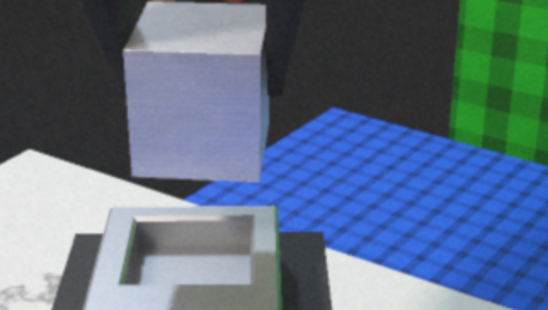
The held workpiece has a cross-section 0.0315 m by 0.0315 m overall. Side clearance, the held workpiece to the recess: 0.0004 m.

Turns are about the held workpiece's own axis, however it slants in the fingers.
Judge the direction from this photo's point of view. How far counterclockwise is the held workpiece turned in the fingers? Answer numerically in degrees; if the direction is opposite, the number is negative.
-4
